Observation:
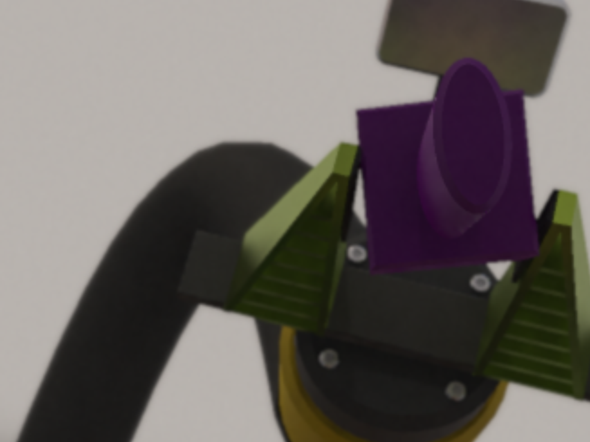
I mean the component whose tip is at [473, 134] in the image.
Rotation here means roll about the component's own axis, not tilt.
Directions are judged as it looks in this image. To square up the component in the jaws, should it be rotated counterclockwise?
no
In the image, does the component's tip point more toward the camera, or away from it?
toward
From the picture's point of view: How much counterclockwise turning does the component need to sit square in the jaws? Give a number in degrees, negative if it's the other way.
-19
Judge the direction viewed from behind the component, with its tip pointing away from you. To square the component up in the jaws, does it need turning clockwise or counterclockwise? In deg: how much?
counterclockwise, 19 degrees
